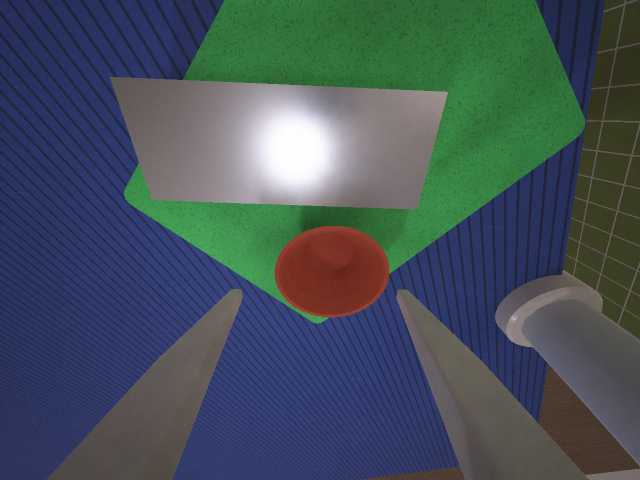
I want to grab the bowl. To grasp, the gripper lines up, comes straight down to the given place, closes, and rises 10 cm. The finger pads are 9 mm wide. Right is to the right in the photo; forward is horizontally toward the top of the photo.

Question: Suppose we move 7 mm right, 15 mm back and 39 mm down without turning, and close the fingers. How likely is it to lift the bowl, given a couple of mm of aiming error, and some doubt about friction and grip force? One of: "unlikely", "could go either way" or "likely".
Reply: could go either way

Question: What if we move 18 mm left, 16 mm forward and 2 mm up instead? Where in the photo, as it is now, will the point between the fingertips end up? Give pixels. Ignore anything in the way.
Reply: (288, 275)

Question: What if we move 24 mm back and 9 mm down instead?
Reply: (319, 310)

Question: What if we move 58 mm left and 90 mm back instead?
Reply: (250, 375)

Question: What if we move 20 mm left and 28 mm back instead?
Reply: (291, 324)
